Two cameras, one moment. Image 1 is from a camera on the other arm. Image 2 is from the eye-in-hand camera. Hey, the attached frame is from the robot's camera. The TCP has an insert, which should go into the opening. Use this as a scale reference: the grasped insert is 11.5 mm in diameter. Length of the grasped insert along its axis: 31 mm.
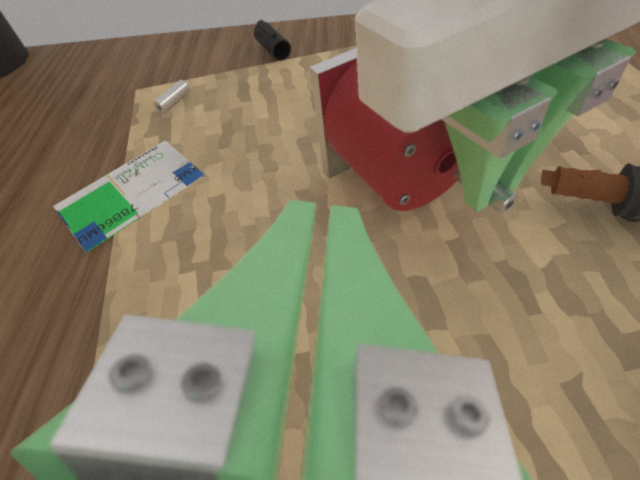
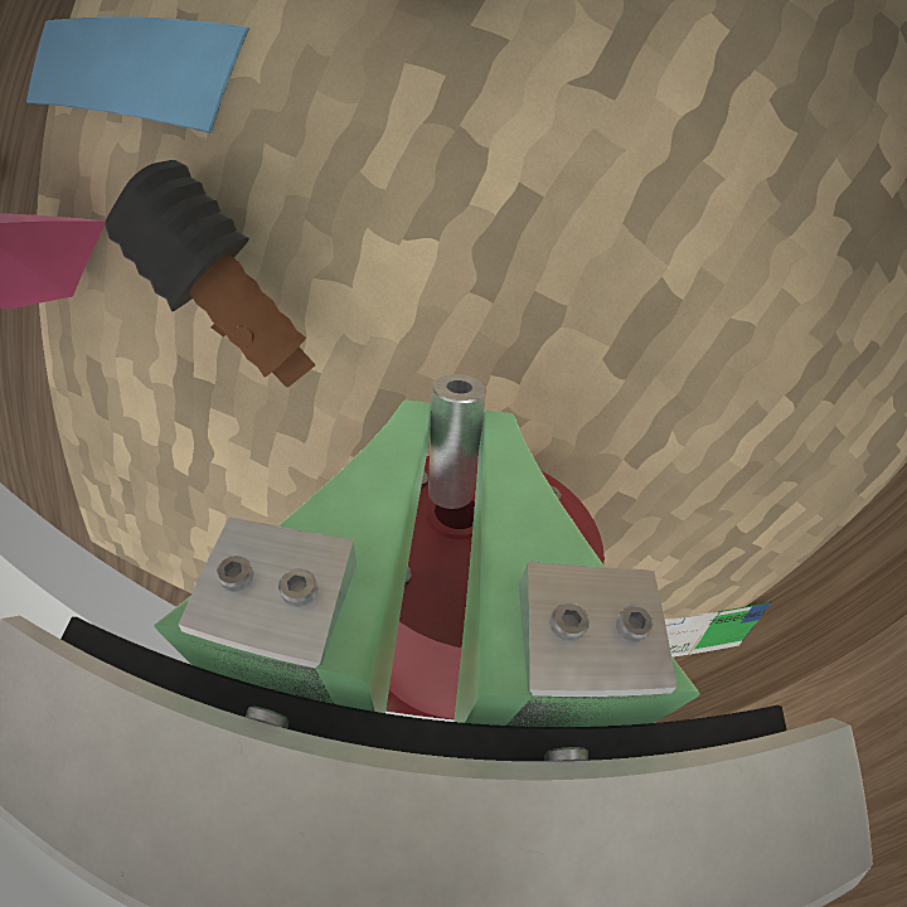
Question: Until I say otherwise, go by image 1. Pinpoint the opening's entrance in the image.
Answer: (448, 163)
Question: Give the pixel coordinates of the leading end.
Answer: (461, 168)
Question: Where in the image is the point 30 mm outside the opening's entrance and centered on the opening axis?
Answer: (491, 198)
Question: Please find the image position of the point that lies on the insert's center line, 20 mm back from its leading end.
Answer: (491, 191)
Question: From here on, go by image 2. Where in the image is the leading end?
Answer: (450, 492)
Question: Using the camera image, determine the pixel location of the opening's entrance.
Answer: (457, 511)
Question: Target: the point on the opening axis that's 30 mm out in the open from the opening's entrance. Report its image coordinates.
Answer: (472, 418)
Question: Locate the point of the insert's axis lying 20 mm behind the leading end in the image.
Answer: (456, 428)
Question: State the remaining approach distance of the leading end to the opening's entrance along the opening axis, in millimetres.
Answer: 6.8 mm
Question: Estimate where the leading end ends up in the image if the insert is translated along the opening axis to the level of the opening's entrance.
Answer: (448, 510)
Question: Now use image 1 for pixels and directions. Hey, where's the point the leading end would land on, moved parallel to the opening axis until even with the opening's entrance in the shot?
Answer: (451, 161)
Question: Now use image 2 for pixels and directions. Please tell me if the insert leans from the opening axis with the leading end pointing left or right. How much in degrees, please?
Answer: 2 degrees right
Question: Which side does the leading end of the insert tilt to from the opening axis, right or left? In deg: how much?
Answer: 2 degrees right
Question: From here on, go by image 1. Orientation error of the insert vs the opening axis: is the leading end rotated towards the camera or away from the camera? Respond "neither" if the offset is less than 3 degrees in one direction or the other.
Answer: neither
